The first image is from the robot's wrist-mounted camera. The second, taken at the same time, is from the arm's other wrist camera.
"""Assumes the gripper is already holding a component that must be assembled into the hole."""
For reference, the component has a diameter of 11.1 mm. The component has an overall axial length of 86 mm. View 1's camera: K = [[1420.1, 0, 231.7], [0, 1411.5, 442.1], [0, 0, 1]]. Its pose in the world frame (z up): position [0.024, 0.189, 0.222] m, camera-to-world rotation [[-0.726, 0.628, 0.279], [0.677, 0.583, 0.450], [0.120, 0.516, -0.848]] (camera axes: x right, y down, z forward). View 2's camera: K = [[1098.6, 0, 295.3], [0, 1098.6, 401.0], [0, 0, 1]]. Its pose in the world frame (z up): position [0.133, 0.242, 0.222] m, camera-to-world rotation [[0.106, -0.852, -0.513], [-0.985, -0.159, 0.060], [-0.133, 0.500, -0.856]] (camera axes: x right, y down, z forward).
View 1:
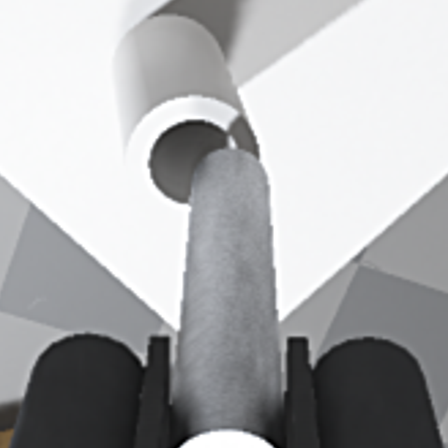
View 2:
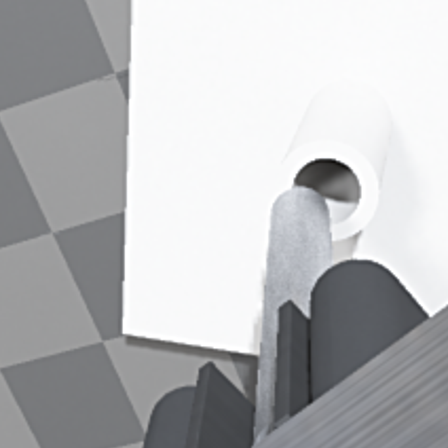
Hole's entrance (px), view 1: (193, 163)
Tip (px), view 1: (230, 186)
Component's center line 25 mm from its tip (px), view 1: (229, 247)
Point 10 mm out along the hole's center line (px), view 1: (200, 187)
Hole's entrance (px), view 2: (326, 191)
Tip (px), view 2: (299, 216)
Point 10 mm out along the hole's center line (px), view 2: (320, 210)
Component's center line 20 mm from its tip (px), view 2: (299, 254)
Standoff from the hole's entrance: 7.4 mm
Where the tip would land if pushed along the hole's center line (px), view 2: (305, 202)
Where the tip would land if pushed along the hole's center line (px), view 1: (224, 167)
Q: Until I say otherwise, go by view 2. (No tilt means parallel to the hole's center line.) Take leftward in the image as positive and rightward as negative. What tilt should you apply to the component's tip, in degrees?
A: -6.4°
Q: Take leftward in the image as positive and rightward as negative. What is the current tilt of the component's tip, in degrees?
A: 6.4°
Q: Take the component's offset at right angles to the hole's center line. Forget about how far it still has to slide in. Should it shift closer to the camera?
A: Yes
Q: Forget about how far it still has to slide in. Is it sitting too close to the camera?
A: No
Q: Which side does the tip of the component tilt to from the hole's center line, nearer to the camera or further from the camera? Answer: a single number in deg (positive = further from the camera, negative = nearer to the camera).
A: 4.4
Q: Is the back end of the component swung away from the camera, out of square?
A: No
